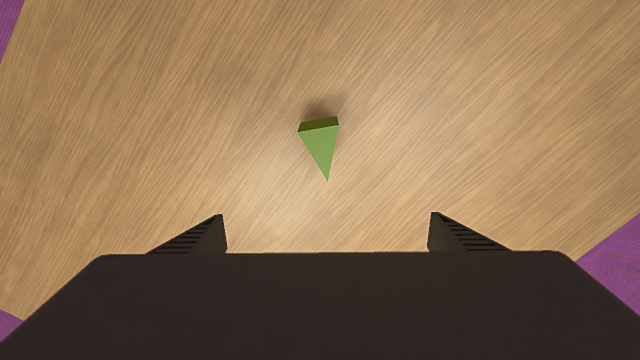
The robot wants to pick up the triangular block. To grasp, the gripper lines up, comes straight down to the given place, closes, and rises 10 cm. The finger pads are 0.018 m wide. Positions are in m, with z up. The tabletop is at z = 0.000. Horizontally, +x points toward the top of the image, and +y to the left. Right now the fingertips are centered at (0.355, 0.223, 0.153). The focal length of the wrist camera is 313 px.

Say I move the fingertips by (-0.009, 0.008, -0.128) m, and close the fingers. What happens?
It's held firmly, and lifts cleanly.

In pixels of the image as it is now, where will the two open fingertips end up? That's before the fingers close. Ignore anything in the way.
(261, 160) and (370, 159)

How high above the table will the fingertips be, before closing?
0.026 m

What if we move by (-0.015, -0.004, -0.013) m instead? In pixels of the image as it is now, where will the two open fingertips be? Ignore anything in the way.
(243, 243) and (424, 242)

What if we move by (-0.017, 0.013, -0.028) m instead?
(219, 231) and (384, 229)

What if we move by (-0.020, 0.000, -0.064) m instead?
(256, 207) and (394, 205)

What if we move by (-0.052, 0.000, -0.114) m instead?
(271, 214) and (378, 213)

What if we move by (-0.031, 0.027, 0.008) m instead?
(170, 296) and (366, 295)

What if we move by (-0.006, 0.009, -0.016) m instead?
(217, 224) and (398, 222)

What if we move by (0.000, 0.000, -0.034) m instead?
(243, 198) and (409, 196)

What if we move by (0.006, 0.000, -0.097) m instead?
(263, 154) and (388, 152)
